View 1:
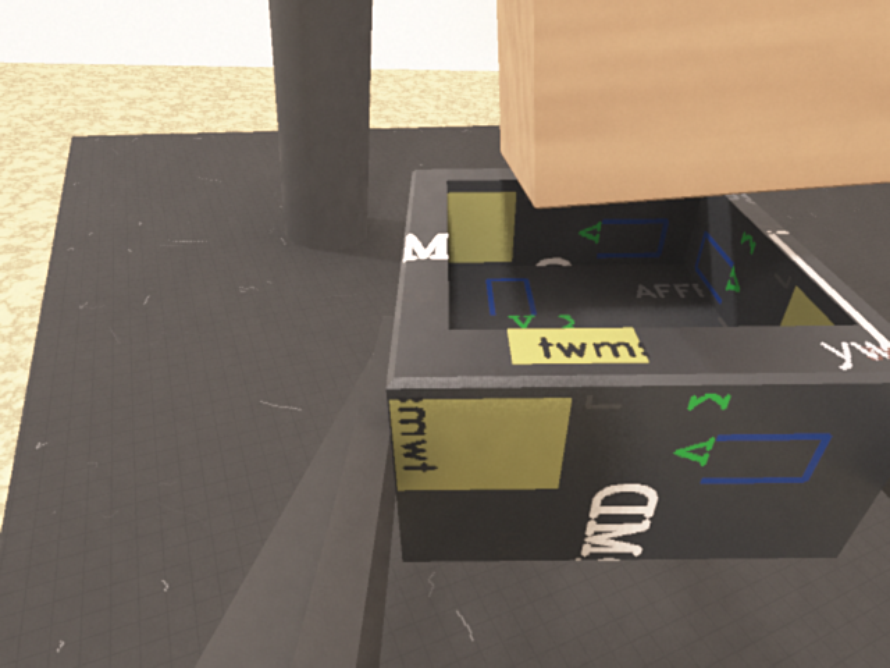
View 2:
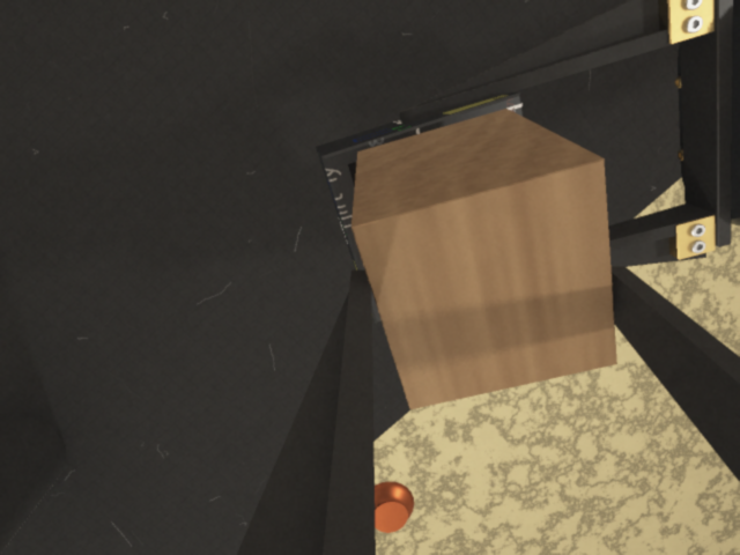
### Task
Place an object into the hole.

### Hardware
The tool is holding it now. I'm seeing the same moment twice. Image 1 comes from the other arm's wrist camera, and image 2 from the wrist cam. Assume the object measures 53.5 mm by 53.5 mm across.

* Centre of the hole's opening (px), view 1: [606, 236]
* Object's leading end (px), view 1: [666, 163]
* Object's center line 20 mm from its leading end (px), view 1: [677, 35]
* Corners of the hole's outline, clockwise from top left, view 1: [446, 180], [706, 177], [858, 325], [448, 330]
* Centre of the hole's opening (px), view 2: [439, 213]
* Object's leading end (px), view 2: [446, 200]
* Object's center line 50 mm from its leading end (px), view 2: [472, 255]
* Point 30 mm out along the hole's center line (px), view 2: [464, 232]
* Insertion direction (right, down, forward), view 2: [-0.16, -0.34, 0.92]
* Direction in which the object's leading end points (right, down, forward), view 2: [0.00, -0.45, 0.89]
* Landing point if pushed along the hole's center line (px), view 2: [435, 194]
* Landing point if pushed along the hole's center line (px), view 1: [650, 236]
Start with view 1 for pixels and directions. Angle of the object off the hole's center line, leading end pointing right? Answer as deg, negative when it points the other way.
6.7
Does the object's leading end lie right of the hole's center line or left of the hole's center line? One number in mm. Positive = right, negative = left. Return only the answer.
8.0
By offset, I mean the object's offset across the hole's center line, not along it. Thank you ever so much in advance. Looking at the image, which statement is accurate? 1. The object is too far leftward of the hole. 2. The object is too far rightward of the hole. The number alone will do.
2
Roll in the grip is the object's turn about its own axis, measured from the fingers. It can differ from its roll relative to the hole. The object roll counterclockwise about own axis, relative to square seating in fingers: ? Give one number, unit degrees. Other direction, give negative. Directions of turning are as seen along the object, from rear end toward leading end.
15.3
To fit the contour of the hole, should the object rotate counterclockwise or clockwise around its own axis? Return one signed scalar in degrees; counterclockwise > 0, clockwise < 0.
-0.2
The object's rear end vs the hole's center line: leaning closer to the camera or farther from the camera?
Farther
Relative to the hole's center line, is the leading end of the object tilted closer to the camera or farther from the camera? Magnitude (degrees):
Closer, 8.8°
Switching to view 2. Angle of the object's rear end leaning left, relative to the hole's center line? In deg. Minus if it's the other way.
9.0
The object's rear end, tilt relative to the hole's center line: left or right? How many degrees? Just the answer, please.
Left, 9.0°
